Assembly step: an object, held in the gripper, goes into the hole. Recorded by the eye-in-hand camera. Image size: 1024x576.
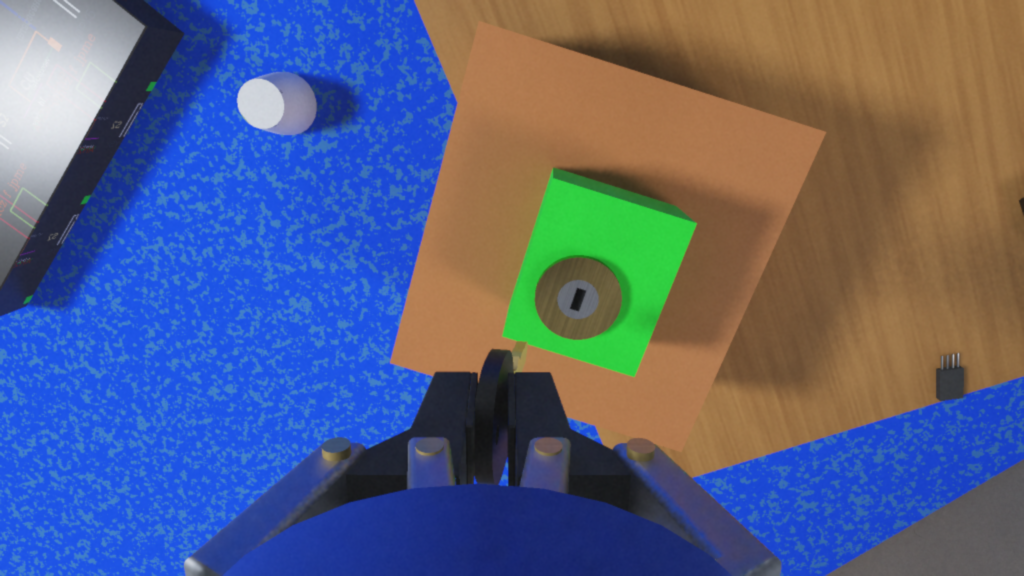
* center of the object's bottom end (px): x=522, y=344
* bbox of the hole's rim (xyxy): [569, 287, 586, 311]
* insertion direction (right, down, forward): [0.07, -0.29, 0.95]
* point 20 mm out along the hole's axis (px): x=580, y=321
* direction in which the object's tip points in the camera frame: [0.15, -0.27, 0.95]
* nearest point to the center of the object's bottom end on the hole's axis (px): x=581, y=331
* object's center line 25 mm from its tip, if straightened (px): x=517, y=384
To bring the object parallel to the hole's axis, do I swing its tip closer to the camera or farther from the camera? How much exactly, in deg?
1° closer
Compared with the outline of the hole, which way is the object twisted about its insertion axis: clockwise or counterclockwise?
It's twisted counterclockwise.
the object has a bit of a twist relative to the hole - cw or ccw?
ccw
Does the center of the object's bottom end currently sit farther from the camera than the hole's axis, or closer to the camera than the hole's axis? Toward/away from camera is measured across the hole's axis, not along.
farther
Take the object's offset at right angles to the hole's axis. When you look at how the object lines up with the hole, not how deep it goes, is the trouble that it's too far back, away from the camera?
Yes
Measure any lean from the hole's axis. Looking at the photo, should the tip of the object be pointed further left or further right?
It should be pointed further left.
